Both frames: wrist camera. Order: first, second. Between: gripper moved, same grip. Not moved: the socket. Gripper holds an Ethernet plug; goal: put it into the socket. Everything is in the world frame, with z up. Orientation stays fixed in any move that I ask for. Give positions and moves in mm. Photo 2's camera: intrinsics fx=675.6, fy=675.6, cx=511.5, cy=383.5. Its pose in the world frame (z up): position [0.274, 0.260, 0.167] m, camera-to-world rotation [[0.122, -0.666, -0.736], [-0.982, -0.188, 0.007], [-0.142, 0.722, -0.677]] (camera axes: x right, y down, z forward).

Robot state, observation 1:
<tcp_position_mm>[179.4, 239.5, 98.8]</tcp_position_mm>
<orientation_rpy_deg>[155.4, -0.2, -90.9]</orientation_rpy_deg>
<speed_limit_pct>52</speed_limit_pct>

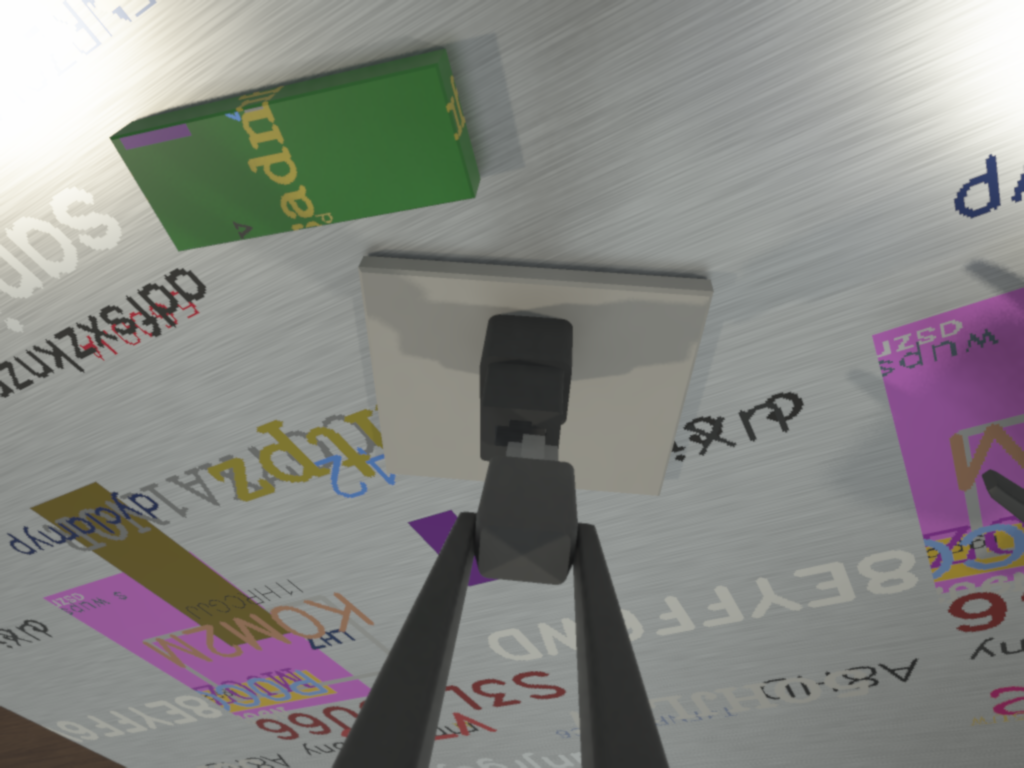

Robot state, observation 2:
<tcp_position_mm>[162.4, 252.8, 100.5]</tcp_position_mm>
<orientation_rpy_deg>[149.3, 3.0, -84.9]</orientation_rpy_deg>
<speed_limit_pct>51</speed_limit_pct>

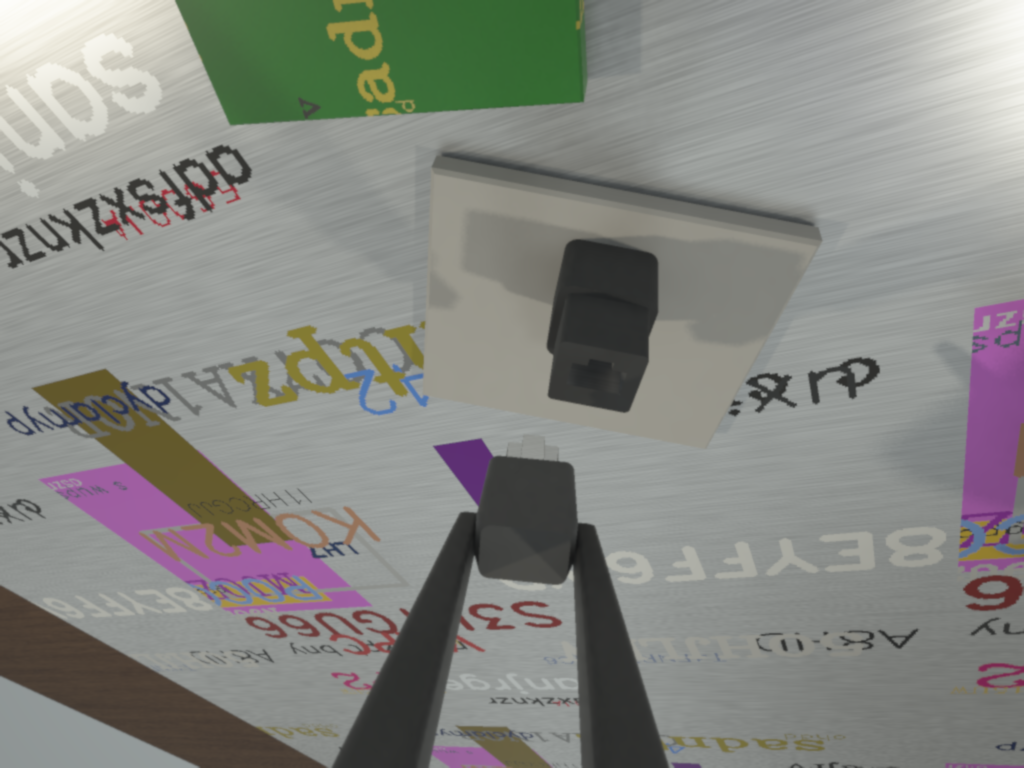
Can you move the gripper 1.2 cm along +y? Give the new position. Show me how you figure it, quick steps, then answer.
Now at [162.4, 252.8, 100.5]
Move by [0.0, 12.0, 0.0]
x: 162.4 + 0.0 = 162.4
y: 252.8 + 12.0 = 264.8
z: 100.5 + 0.0 = 100.5
Final answer: [162.4, 264.8, 100.5]

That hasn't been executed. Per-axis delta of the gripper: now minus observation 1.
[-17.0, 13.3, 1.7]
